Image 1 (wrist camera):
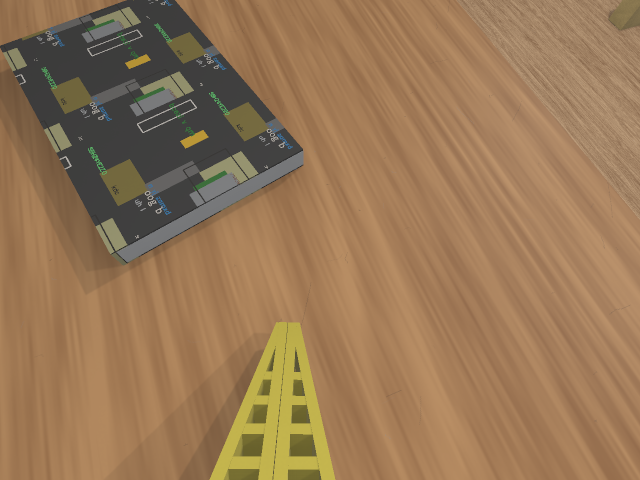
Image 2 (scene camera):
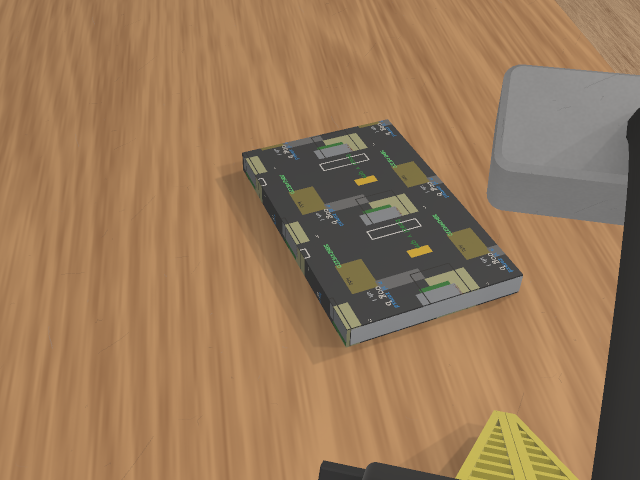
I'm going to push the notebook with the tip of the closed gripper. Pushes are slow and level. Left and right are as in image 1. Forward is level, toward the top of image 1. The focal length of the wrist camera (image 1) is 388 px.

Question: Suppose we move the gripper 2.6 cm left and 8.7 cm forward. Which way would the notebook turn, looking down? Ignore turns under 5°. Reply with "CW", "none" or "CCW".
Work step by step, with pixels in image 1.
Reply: The push goes from (288, 332) to (241, 149).
In image 1, it goes mostly up.
The center of mass is at (146, 103).
The push's line passes right of the center of mass.
Pushing up, right of the center of mass, turns it counterclockwise.
Answer: CCW

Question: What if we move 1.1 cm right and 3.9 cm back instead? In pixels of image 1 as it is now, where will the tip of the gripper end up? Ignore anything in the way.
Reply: (315, 448)
